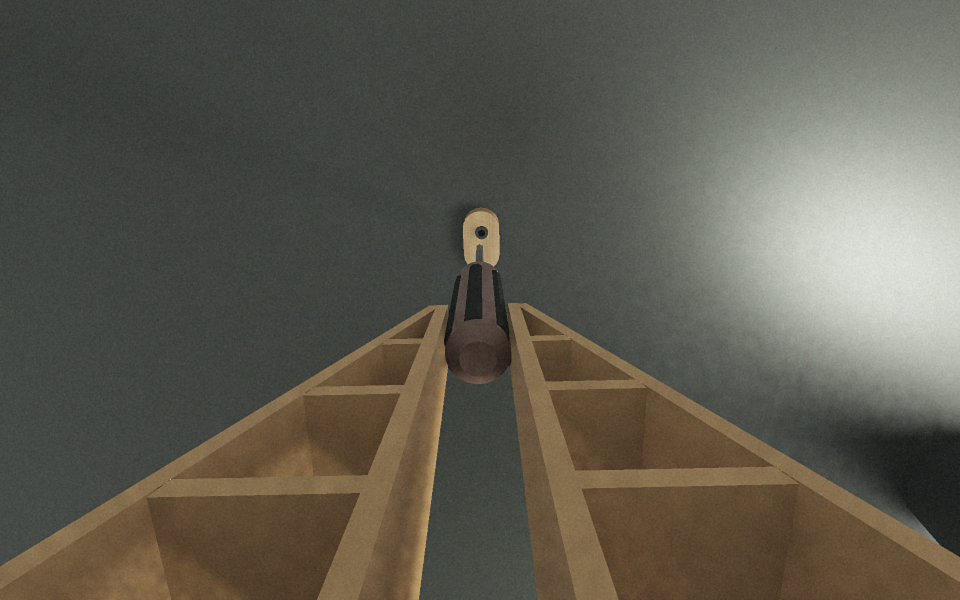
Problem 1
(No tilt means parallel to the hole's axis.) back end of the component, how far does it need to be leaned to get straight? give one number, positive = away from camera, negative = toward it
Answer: +9.7°
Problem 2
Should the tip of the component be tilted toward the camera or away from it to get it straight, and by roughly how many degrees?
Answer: Toward the camera, 9.7°
